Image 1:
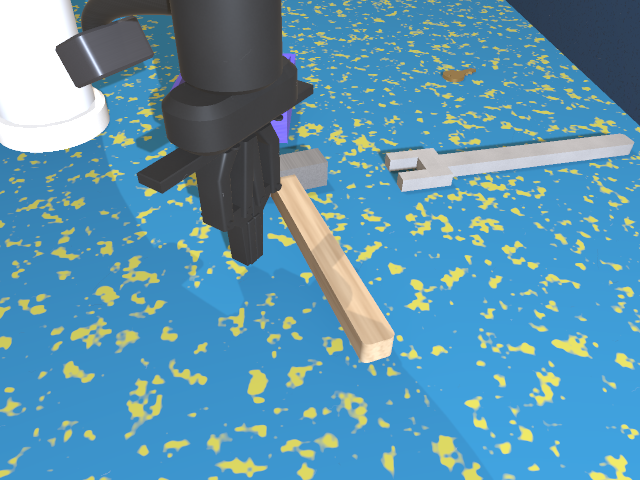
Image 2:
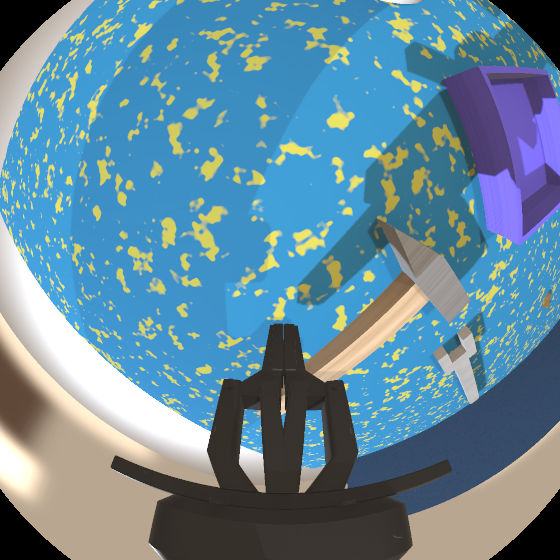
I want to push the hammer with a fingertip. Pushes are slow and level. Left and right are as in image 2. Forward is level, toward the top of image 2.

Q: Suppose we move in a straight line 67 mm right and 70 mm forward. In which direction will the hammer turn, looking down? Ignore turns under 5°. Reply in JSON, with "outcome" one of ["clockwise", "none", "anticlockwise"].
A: {"outcome": "clockwise"}

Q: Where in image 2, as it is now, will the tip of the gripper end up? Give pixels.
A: (424, 214)
